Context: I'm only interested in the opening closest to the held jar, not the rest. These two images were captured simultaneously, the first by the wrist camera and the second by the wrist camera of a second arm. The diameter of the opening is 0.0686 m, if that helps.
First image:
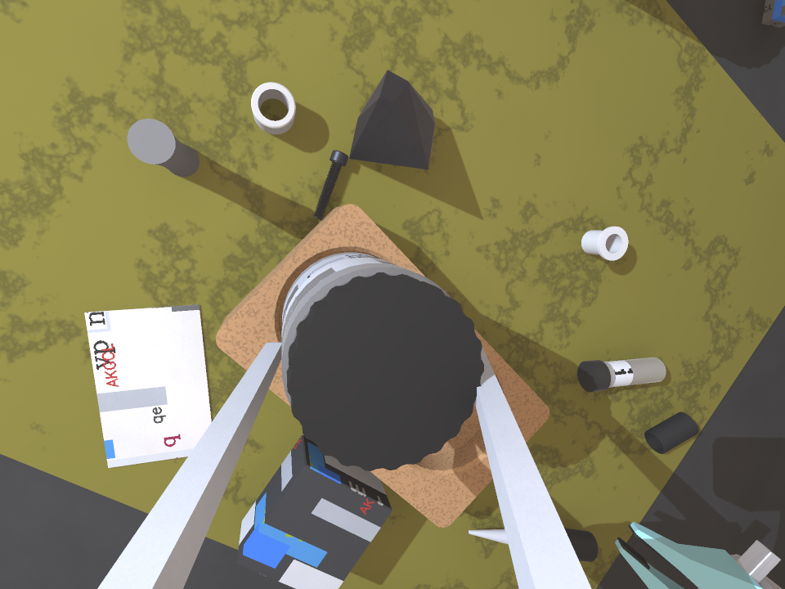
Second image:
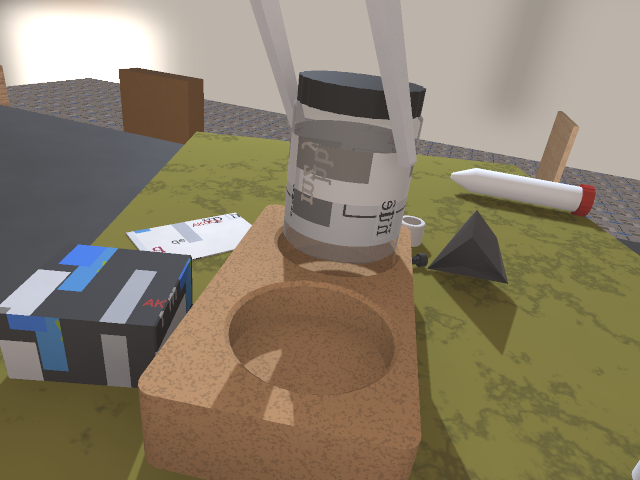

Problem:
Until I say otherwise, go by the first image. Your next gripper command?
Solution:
Move the held jar 1 mm toward the bottom of the picture. Then guide it straight in.

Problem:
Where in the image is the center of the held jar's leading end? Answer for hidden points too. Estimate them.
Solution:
x=350, y=318

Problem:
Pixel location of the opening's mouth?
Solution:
x=349, y=318

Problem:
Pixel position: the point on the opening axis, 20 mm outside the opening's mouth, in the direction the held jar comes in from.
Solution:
x=355, y=328

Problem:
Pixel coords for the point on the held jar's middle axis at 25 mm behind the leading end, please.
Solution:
x=358, y=330

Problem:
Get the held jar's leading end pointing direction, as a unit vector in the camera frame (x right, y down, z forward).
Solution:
[-0.24, -0.16, 0.96]

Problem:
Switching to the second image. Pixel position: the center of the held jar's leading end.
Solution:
x=339, y=236

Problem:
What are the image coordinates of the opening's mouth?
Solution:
x=337, y=243

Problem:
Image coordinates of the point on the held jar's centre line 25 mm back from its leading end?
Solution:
x=345, y=196

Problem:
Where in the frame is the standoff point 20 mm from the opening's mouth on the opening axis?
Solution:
x=341, y=211

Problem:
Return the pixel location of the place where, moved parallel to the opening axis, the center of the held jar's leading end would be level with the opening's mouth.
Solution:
x=338, y=242

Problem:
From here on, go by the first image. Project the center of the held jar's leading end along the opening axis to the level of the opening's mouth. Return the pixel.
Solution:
x=348, y=316
